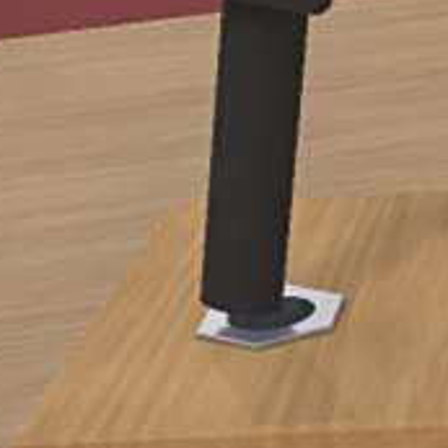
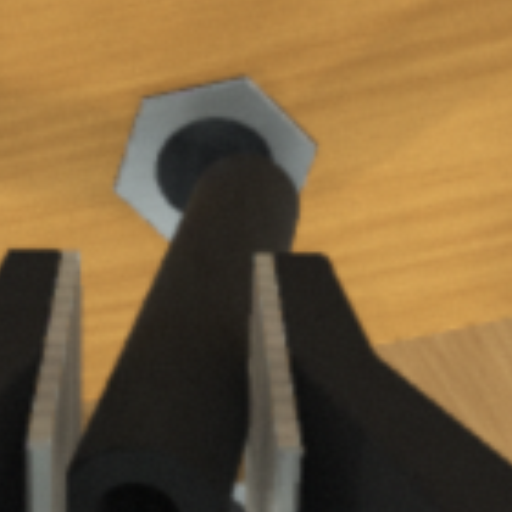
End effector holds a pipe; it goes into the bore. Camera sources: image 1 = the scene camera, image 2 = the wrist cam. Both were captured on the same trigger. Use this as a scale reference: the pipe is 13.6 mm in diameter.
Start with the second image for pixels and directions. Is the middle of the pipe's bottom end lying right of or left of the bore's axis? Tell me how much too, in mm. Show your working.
Tip at [245, 206], bore at [215, 171]
Gap along the axis ≈ 3.4 mm
Pushed straight in, it lands at [245, 192]
Its miss has a component of 28.6 px right
Scale that way ≈ 7.93 px/mm
Offset = 28.6 / 7.93 = 3.6 mm
Answer: 3.6 mm right
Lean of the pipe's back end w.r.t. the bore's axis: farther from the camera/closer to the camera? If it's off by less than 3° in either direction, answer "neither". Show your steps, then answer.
Tip at [245, 206]
50 mm back along its center line: [189, 373]
If it were straight, that would be at [262, 458]
The difference has a component of 79.9 px closer to the camera
At about 8.24 px/mm, that's 79.9 / 8.24 = 9.7 mm
Its back end leans asin(9.7 / 50) = 11° that way, so its tip points farther from the camera
Answer: Closer
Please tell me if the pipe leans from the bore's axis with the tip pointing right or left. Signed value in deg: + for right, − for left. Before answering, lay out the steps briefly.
Tip at [245, 206]
50 mm back along its center line: [189, 373]
If it were straight, that would be at [262, 458]
The difference has a component of 69.0 px left
At about 10.4 px/mm, that's 69.0 / 10.4 = 6.6 mm
Its back end leans asin(6.6 / 50) = 8° that way, so its tip points right
Answer: 8
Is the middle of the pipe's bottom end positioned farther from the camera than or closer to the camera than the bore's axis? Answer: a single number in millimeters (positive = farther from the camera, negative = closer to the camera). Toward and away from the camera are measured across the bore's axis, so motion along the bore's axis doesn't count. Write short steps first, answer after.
The second image: tip at [245, 206], bore at [215, 171]
The first image: tip at [241, 302], bore at [271, 313]
Let g be the gap along the axis, d the offset away from the second image's camera, and s the offset to the right in the second image
s ≈ 3.6 mm
In the second image it looks 4.5 mm out along the axis: 0.47 g + 0.88 d - 0.02 s = 4.5
In the first image it looks 2.4 mm out along the axis: 0.93 g + 0.15 d - 0.34 s = 2.4
Solving: g = 3.3 mm, d = 3.4 mm
Answer: 3.4
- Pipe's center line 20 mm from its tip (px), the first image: [250, 188]
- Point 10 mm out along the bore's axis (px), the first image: [262, 258]
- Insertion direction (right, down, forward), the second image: [0.03, -0.46, 0.89]
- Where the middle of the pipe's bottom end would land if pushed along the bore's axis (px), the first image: [244, 321]
